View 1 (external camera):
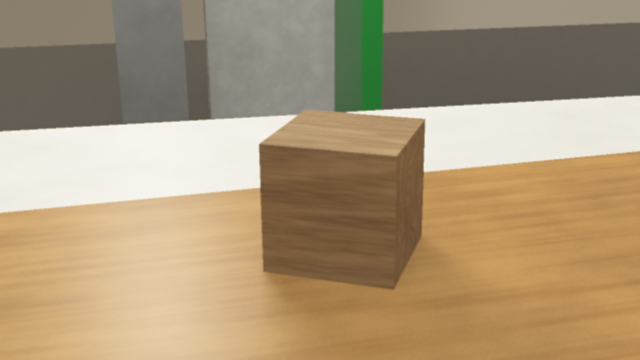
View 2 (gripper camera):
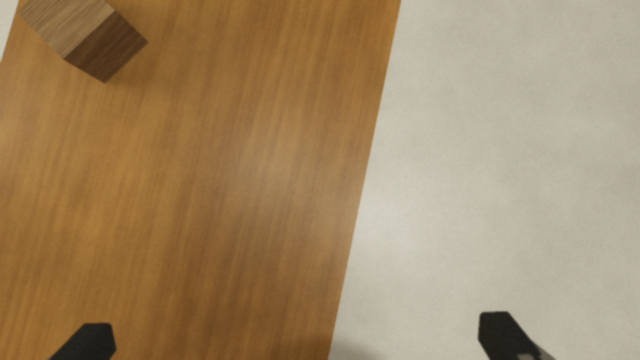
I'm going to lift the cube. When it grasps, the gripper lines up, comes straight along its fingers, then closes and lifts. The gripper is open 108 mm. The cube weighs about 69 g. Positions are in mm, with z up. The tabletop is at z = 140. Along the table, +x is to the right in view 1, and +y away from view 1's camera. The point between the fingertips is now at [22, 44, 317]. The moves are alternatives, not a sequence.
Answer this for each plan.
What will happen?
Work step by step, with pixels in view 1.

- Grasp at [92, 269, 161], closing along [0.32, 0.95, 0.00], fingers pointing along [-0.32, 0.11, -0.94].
Open fingertips: [265, 266] and [360, 162]
Their height above the table: 21 mm
Way in: clear.
The fingers overlap it by 31 mm from their tips.
Width at the pads: 48 mm
Once gripped, the pads press on it head-on.
Weight: about 69 g
Center of mass: [346, 193]
The pads can hold that.
Answer: It's held firmly, and lifts cleanly.

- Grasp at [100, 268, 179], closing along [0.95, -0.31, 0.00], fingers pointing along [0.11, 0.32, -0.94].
Open fingertips: [207, 148] and [495, 175]
Their height above the table: 39 mm
Way in: clear.
The fingers overlap it by 12 mm from their tips.
Width at the pads: 48 mm
Once gripped, the pads press on it head-on.
Weight: about 69 g
Center of mass: [346, 193]
The pads can hold that.
Answer: It's held firmly, and lifts cleanly.

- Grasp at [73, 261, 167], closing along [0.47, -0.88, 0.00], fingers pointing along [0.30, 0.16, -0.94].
Open fingertips: [211, 159] and [342, 255]
Their height above the table: 27 mm
Way in: clear.
The fingers overlap it by 18 mm from their tips.
They meet a corner or a slope.
That's too steep for friction to hold.
Answer: It slips out as the fingers close.

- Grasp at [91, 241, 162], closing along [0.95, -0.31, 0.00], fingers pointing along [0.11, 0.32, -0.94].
Open fingertips: [174, 216] and [480, 254]
Their height above the table: 22 mm
Way in: clear.
Between the pads: nothing. They close 6 mm to the side of it.
Answer: The fingers miss it, and close on air.

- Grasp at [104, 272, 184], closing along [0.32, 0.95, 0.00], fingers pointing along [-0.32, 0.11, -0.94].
Open fingertips: [304, 192] and [389, 107]
Their height above the table: 44 mm
Way in: clear.
The fingers overlap it by 6 mm from their tips.
Width at the pads: 48 mm
Once gripped, the pads press on it head-on.
Weight: about 69 g
Center of mass: [346, 193]
The pads can hold that.
Answer: It's held firmly, and lifts cleanly.
